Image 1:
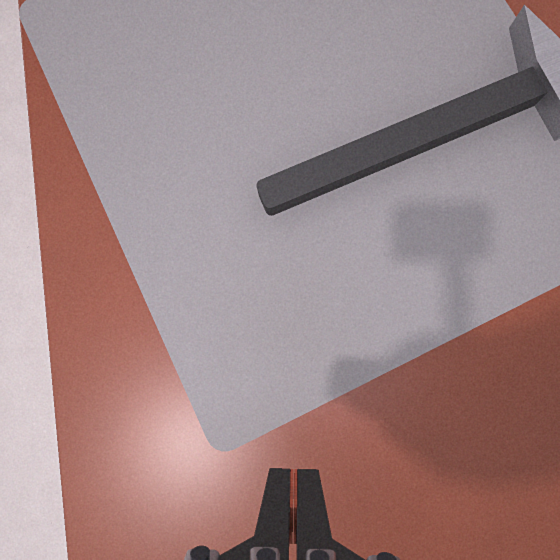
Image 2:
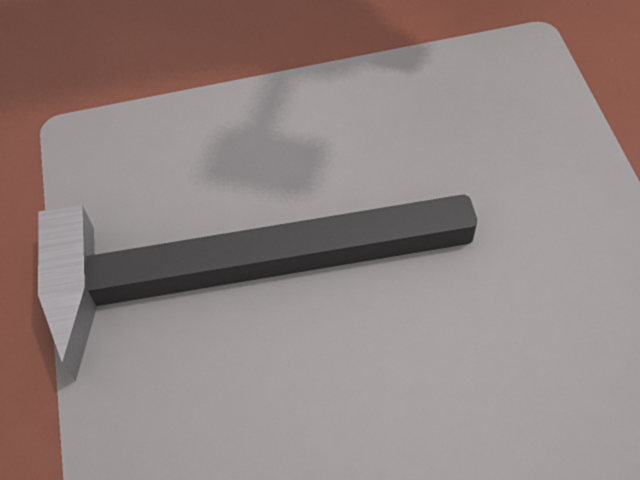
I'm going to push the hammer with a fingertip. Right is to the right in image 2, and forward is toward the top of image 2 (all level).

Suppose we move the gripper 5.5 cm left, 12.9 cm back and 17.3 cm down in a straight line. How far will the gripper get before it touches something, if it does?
About 19.0 cm
